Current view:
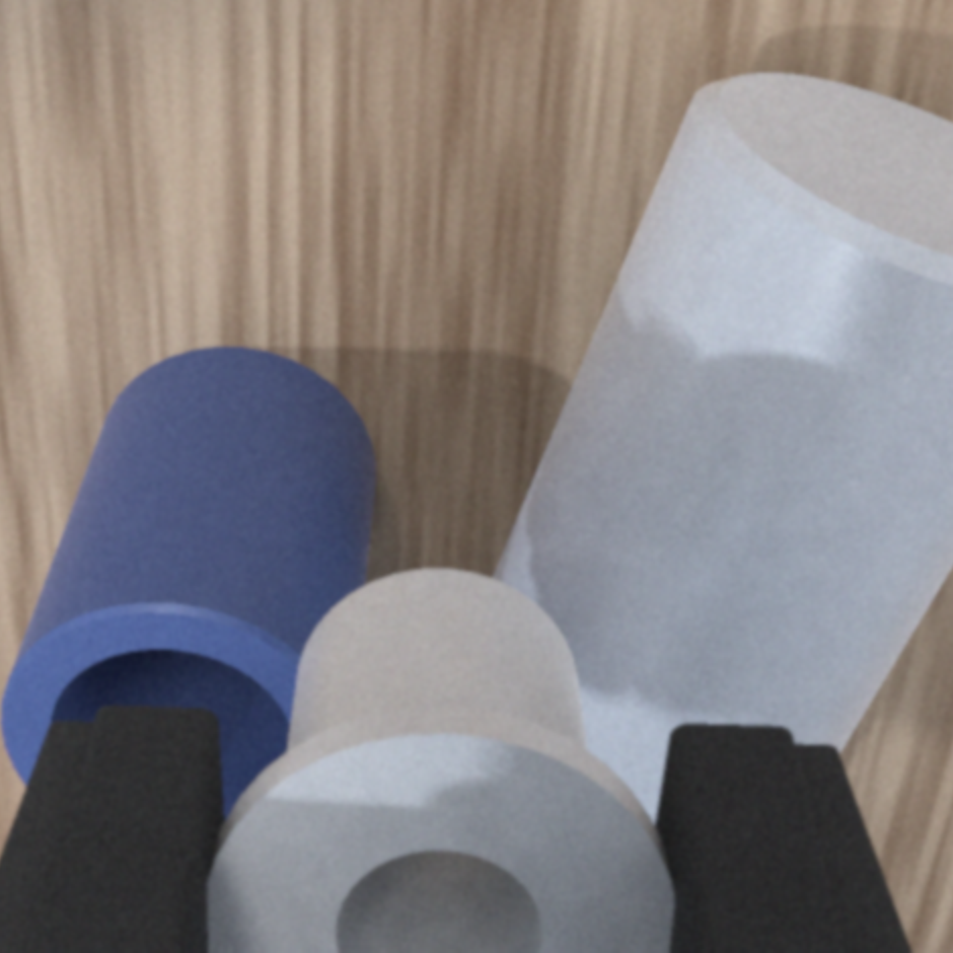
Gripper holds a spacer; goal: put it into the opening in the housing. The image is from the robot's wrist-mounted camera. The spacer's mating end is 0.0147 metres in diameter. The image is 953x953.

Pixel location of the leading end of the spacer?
(436,693)

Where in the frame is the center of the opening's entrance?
(172,744)

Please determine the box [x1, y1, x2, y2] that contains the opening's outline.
[50, 648, 295, 832]

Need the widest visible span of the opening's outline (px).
247

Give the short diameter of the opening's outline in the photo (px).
180

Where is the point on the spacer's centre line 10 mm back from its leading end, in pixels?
(437,809)

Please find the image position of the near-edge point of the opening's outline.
(181,650)

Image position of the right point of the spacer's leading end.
(575,712)

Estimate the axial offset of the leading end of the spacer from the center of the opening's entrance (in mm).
8

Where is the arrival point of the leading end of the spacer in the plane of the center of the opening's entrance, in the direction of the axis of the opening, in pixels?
(440,598)

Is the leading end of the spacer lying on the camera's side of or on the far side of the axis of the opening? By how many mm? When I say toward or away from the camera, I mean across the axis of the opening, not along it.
14 mm to the camera's side

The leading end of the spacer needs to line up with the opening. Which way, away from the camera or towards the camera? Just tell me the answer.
away

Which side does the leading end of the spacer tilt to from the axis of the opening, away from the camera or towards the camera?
away

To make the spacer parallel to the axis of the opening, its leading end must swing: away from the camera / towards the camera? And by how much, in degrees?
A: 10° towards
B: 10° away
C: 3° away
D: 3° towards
A
